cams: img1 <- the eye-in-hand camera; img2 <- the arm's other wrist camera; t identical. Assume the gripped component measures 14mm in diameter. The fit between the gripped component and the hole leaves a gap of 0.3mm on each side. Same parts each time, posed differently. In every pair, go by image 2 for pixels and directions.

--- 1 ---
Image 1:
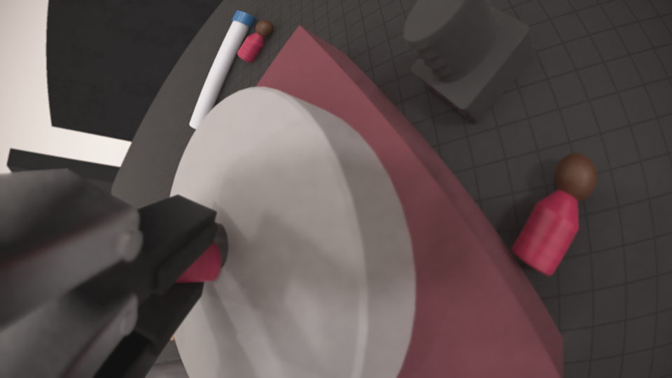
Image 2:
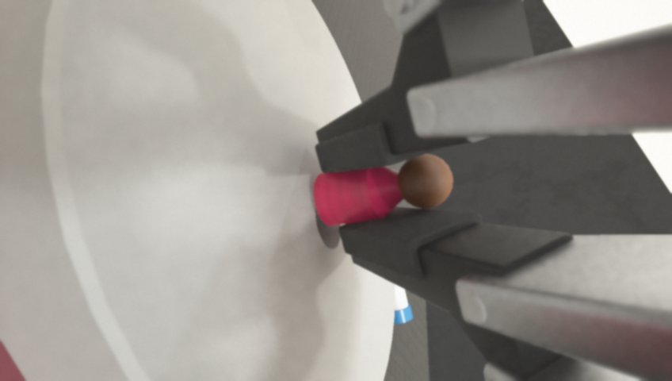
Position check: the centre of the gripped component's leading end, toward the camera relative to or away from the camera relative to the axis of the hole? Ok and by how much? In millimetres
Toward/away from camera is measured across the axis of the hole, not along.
0.6 mm toward
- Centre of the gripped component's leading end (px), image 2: (325, 199)
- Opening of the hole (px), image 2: (328, 221)
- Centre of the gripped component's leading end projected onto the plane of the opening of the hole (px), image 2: (323, 199)

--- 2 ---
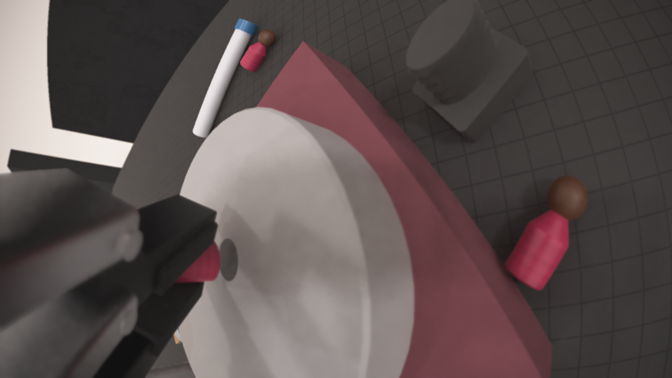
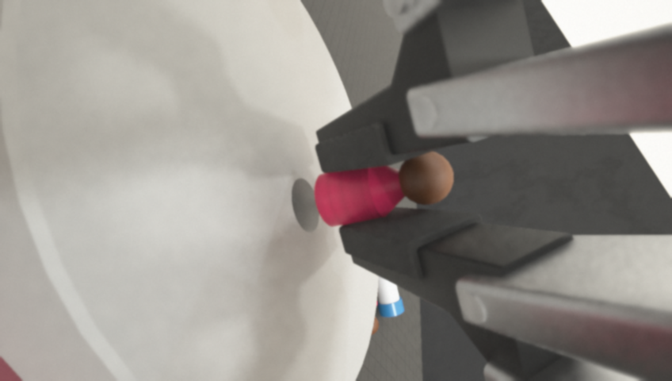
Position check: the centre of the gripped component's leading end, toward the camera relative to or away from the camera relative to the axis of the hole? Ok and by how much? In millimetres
0.0 mm
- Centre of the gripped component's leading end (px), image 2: (326, 200)
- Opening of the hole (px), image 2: (306, 205)
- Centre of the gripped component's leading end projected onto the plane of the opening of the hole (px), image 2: (306, 205)

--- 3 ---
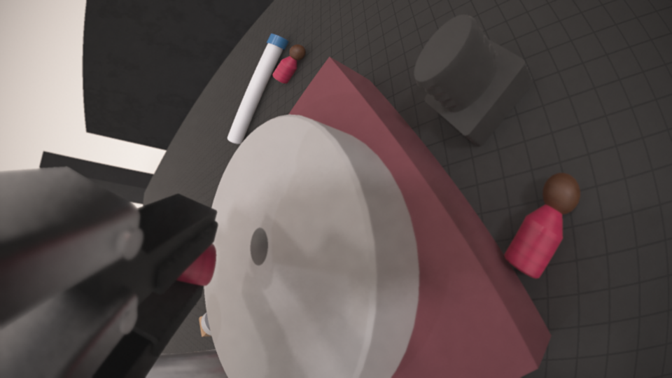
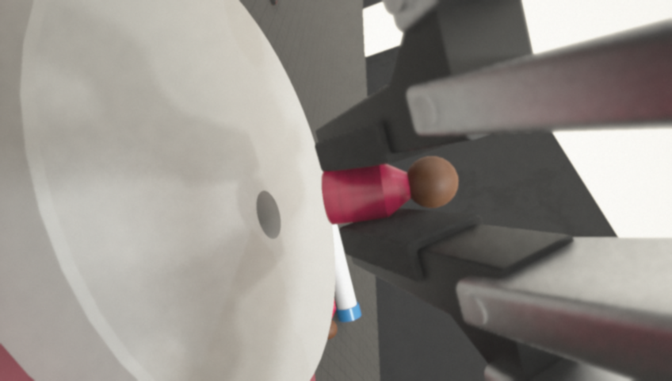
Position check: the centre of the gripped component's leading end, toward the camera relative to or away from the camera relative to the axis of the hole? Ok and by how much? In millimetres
11.0 mm toward
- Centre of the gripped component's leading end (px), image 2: (327, 197)
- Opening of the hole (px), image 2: (269, 214)
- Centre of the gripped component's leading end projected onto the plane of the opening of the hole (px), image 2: (250, 216)
